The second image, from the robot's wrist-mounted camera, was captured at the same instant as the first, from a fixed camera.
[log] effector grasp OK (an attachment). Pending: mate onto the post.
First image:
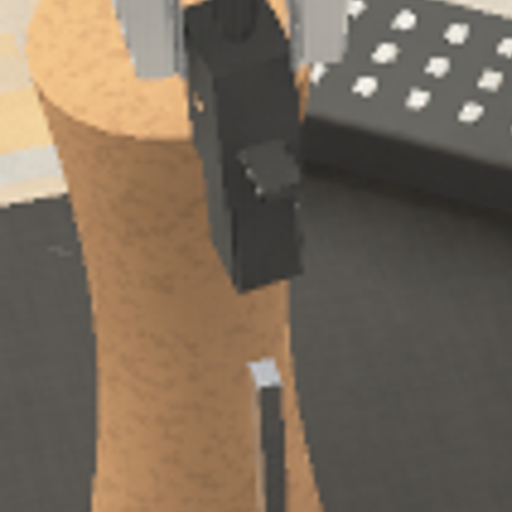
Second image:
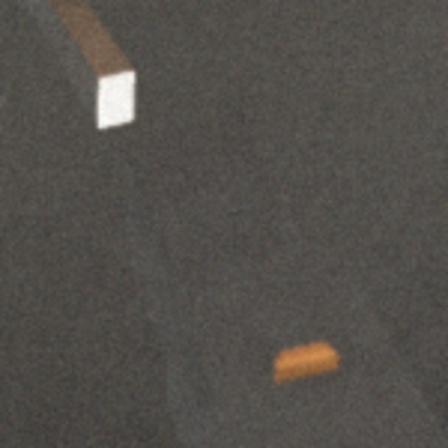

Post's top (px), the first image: [265, 373]
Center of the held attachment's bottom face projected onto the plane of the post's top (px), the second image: [116, 86]
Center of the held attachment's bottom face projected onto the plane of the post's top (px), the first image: [262, 366]
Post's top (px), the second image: [116, 100]
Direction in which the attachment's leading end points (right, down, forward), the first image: [0.06, 0.62, 0.79]
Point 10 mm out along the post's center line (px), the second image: [138, 135]
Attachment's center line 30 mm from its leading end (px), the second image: [265, 375]

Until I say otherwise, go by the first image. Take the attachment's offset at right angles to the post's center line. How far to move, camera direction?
1.6 mm toward the camera.

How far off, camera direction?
1.6 mm too far from the camera.

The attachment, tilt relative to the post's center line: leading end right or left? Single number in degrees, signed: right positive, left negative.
1
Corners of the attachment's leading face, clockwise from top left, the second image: [122, 143], [245, 109], [237, 227], [126, 255]
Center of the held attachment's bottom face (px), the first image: [256, 255]

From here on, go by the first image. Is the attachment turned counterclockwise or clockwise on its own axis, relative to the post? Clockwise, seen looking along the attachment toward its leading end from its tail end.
Counterclockwise

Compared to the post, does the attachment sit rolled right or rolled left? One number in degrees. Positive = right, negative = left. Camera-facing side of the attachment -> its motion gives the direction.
5
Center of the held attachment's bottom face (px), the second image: [182, 186]

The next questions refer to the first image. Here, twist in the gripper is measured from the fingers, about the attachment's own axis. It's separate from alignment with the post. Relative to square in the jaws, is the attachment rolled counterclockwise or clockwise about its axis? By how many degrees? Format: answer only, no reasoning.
Counterclockwise, 17°
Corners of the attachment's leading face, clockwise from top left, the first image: [209, 237], [275, 215], [305, 274], [237, 296]

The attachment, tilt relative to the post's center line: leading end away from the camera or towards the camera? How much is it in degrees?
Away, 6°

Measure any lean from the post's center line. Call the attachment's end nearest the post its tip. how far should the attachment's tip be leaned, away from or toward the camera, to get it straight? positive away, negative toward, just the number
-6°
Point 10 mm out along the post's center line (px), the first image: [263, 331]
